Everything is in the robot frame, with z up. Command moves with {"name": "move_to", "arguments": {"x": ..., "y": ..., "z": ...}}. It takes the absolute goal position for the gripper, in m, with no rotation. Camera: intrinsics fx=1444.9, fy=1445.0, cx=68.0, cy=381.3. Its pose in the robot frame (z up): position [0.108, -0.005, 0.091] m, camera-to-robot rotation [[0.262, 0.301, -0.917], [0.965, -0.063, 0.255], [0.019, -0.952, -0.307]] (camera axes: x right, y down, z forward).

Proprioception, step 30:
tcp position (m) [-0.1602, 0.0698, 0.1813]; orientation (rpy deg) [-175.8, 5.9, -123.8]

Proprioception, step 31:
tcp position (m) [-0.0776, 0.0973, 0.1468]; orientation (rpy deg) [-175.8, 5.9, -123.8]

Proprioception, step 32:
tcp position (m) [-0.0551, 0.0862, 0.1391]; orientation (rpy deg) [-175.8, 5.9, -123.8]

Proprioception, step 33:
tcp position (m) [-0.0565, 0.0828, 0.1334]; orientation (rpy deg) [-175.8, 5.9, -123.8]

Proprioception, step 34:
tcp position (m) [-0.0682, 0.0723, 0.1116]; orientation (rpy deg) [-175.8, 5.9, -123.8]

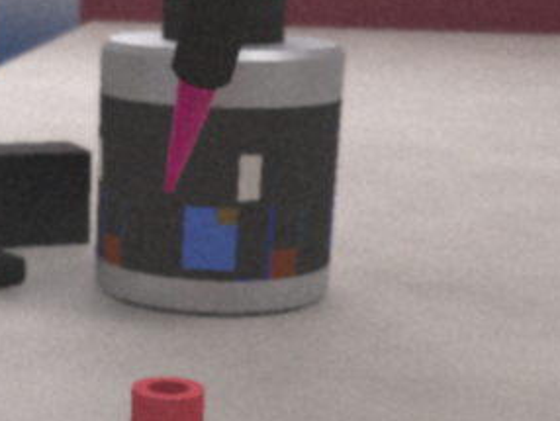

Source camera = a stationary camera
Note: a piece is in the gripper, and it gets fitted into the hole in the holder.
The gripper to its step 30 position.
{"name": "move_to", "arguments": {"x": -0.1602, "y": 0.0698, "z": 0.1813}}

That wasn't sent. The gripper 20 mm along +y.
{"name": "move_to", "arguments": {"x": -0.0682, "y": 0.0923, "z": 0.1116}}

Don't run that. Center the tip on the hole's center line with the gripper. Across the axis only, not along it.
{"name": "move_to", "arguments": {"x": -0.0675, "y": 0.0733, "z": 0.1116}}

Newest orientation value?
[-175.8, 5.9, -123.8]
